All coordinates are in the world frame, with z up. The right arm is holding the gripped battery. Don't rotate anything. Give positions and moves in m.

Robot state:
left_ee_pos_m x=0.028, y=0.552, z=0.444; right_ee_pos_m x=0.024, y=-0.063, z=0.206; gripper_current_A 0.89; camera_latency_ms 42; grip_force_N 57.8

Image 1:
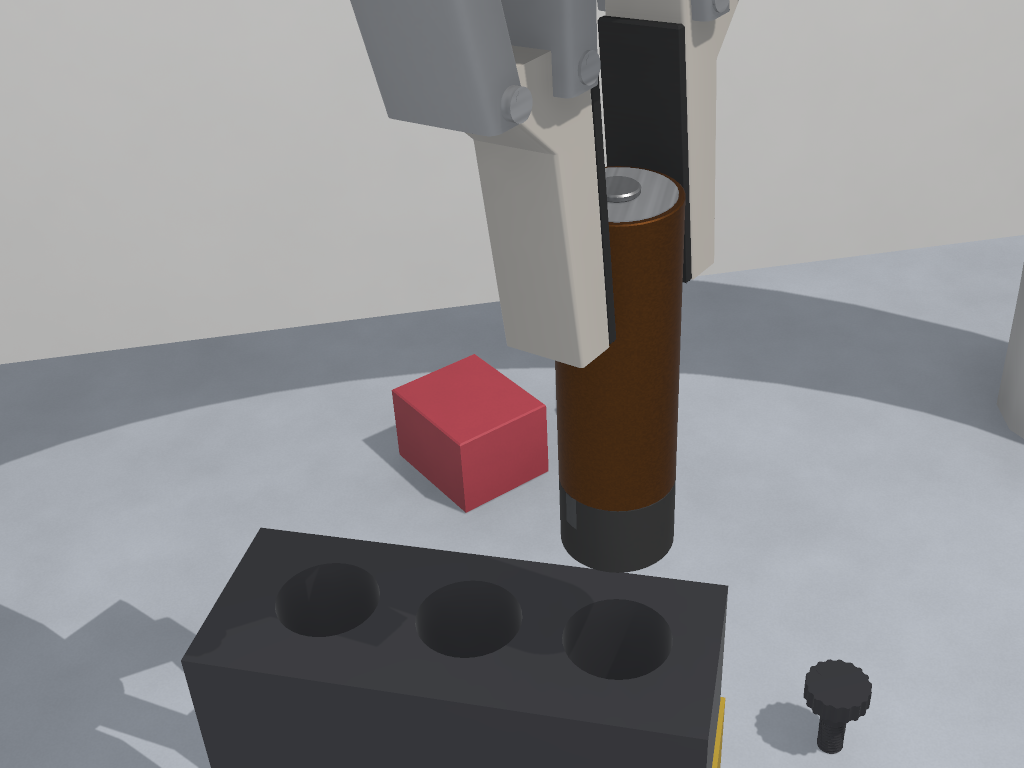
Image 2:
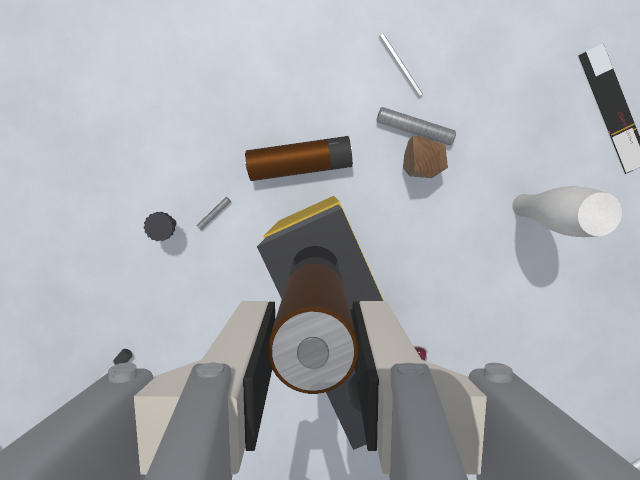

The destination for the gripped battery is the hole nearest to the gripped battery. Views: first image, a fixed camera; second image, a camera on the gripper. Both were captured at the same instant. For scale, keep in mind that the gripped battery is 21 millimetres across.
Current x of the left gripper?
0.028
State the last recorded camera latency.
42 ms
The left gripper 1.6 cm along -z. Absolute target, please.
x=0.028, y=0.552, z=0.428
